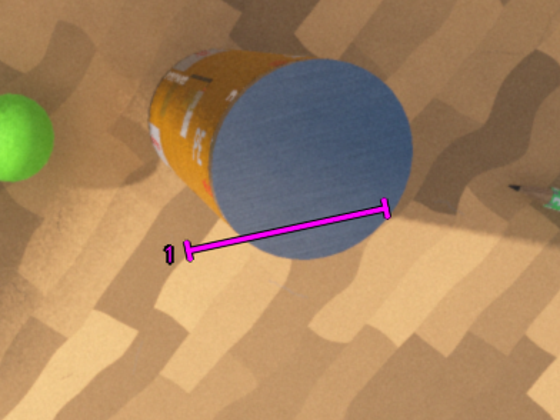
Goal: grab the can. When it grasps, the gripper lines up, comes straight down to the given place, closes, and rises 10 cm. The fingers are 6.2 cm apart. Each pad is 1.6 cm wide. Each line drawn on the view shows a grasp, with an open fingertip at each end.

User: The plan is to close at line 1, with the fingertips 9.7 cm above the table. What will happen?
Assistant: It slips out as the fingers close.
